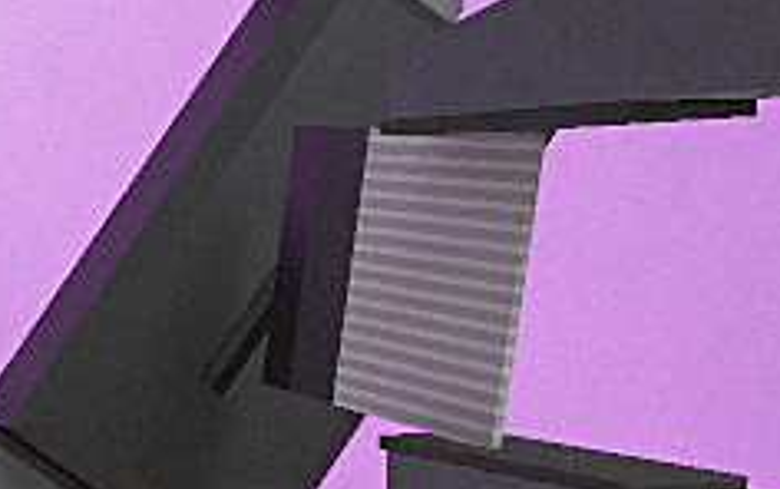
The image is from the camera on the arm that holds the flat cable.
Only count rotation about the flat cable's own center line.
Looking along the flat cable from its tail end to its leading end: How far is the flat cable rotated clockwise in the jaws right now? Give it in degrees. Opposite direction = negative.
+5.7

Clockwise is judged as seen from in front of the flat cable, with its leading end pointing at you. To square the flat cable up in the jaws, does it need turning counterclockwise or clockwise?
Clockwise

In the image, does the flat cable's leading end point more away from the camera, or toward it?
Away
